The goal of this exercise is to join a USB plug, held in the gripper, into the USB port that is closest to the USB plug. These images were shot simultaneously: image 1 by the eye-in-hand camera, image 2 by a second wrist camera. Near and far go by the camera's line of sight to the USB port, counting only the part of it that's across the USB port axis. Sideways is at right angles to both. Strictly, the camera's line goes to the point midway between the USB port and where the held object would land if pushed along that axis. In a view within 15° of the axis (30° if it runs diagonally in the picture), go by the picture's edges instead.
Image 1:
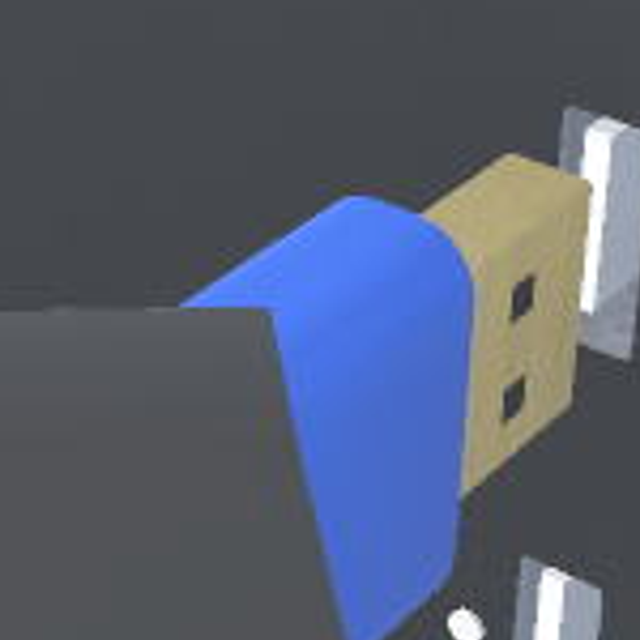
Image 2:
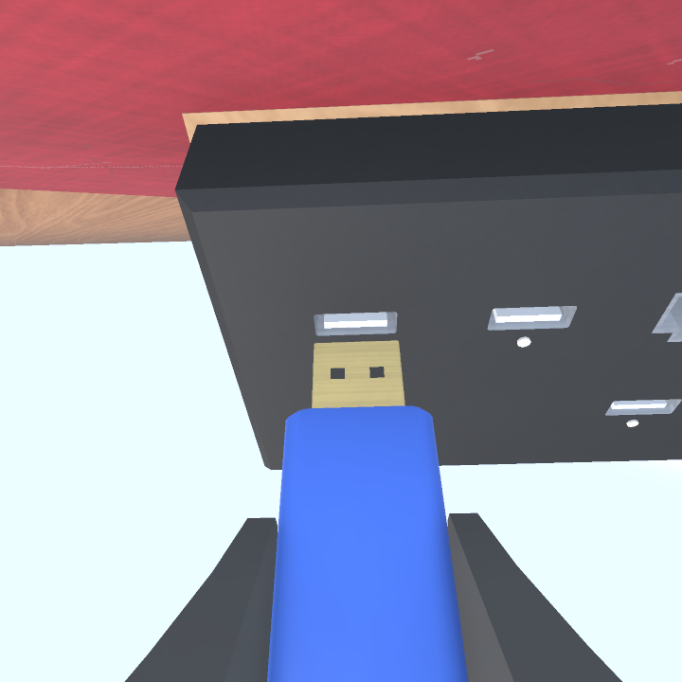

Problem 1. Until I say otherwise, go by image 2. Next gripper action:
It's lined up and straight, so slide it straight in.

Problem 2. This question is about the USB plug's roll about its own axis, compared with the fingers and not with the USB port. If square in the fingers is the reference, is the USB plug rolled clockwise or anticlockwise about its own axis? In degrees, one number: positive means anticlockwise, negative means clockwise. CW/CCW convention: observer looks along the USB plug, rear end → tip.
0.0
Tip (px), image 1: [541, 279]
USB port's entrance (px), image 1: [597, 235]
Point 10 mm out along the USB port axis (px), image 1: [484, 324]
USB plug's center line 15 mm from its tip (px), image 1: [353, 426]
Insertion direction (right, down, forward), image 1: [0.61, -0.39, 0.69]
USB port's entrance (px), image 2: [355, 324]
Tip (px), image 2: [356, 350]
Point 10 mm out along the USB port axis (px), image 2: [357, 377]
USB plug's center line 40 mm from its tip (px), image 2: [366, 674]
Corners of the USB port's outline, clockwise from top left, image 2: [313, 314], [397, 311], [396, 333], [316, 336]
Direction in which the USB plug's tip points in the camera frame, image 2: [-0.01, -0.76, 0.65]
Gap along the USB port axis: 5.1 mm
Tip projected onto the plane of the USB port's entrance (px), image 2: [355, 324]
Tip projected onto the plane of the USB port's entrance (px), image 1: [597, 235]
